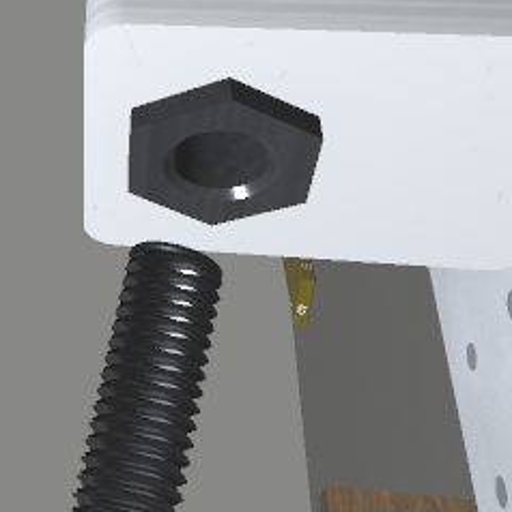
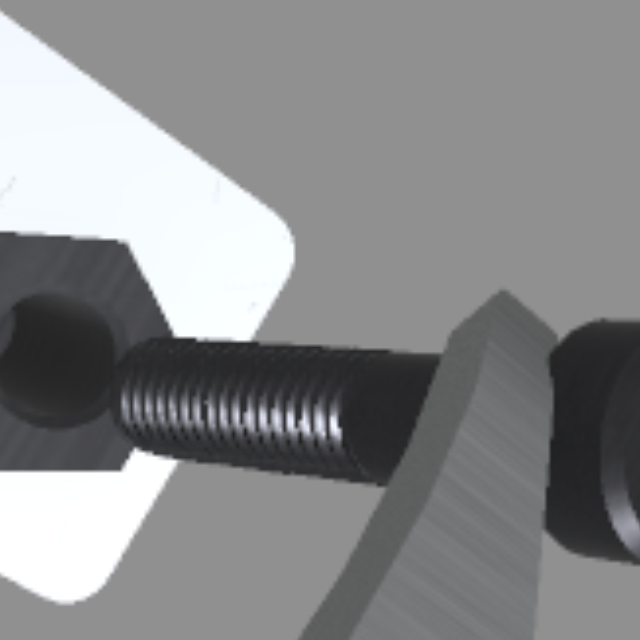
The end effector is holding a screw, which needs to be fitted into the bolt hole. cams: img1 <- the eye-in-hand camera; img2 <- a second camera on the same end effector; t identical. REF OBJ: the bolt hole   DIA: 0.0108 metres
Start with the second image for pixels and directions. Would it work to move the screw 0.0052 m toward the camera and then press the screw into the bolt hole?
No. Tilt the screw's back end 9 degrees down in the image and 14 degrees toward the camera, pivoting on its tip. Then make that move, and guide it straight in.
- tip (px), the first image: (176, 260)
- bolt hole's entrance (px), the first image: (220, 167)
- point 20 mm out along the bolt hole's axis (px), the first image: (233, 334)
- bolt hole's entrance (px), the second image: (57, 356)
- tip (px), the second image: (157, 396)
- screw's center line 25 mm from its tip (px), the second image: (358, 415)
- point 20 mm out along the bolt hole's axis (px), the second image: (133, 384)
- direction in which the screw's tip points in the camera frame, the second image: [-0.76, -0.14, 0.64]
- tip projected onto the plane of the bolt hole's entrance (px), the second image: (112, 379)
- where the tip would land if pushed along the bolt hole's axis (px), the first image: (173, 168)
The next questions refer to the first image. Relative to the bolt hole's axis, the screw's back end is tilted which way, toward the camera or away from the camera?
away
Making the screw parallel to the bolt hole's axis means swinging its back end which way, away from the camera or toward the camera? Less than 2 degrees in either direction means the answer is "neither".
toward
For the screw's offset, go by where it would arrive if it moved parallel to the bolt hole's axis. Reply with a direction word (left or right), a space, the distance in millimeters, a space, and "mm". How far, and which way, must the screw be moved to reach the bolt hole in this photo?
right 5.2 mm
